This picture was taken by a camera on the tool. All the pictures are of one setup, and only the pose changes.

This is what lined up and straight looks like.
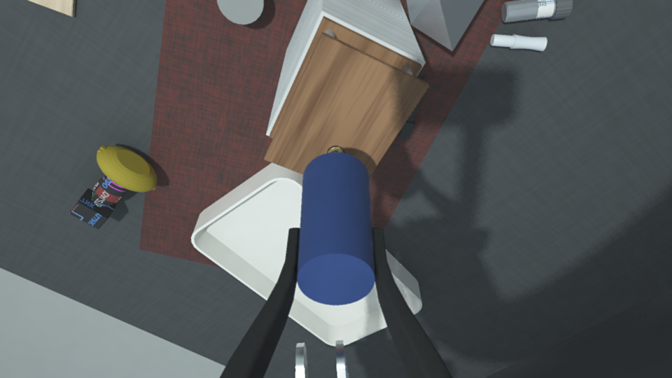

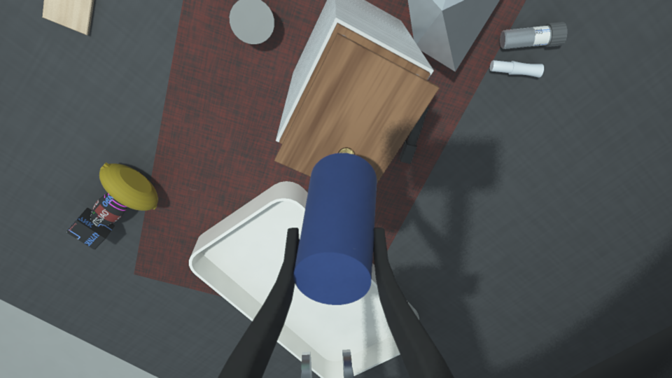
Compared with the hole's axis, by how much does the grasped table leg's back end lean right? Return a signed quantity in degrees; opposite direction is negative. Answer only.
-5
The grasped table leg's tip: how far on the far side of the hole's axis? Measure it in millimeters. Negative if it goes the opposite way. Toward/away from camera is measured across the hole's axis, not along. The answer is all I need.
-1.4
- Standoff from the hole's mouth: 2.0 mm

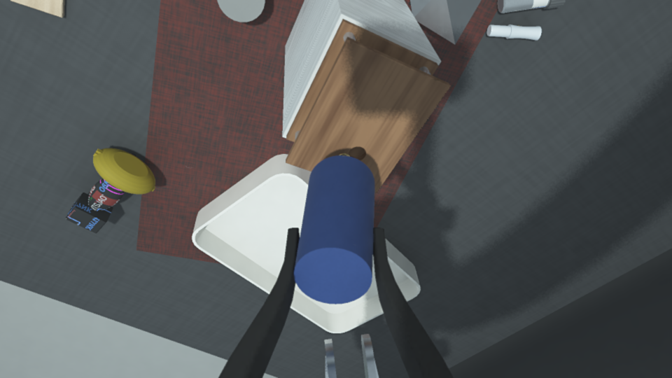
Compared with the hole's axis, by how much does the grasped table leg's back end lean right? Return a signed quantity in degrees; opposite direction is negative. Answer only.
-7
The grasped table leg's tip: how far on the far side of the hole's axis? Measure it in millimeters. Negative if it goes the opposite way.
0.5
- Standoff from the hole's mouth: 2.6 mm

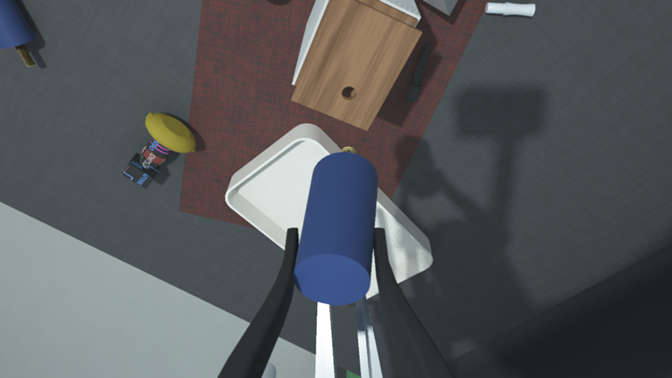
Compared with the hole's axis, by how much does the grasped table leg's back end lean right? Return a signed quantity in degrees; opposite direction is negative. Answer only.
-4
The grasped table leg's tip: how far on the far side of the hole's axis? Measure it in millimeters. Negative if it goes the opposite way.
0.3
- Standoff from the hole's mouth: 64.5 mm

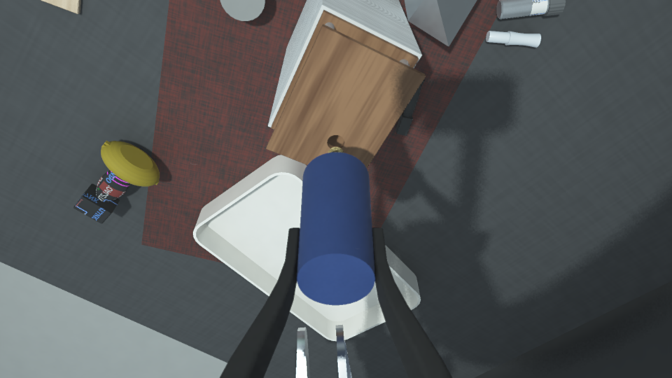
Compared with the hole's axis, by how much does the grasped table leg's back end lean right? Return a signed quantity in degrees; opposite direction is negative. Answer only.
0
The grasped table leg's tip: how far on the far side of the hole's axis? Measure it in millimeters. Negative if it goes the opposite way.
0.1
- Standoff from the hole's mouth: 9.7 mm

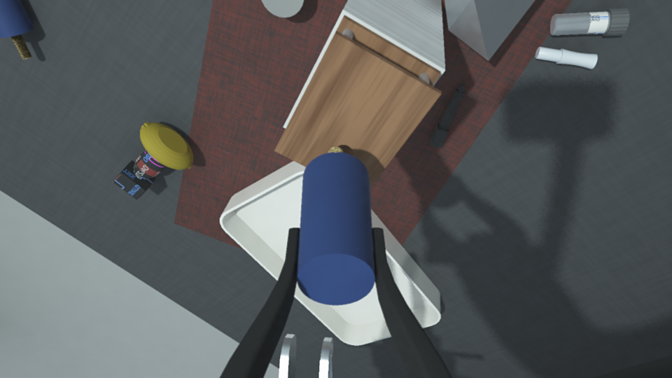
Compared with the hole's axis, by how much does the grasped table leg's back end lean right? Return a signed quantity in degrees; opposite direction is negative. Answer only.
9
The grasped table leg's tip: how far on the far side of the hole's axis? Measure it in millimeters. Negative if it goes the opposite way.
0.9
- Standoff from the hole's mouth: 1.5 mm
